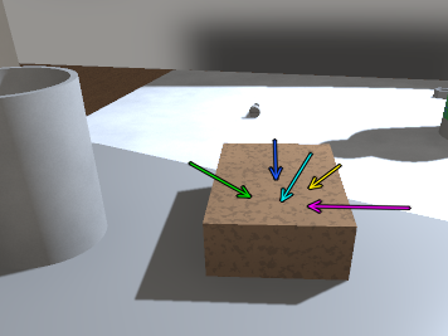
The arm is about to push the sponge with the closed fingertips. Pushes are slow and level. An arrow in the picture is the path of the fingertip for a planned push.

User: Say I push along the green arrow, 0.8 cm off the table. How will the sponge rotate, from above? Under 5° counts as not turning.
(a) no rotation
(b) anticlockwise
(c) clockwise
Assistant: c
